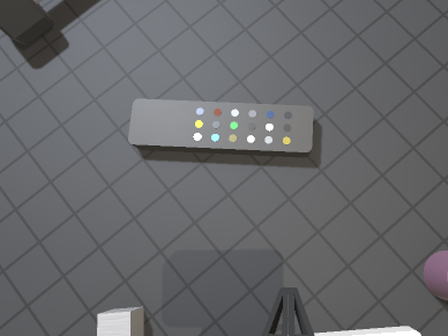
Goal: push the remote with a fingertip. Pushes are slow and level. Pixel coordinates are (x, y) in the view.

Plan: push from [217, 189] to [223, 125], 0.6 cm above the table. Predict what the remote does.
It slides along with almost no turn.
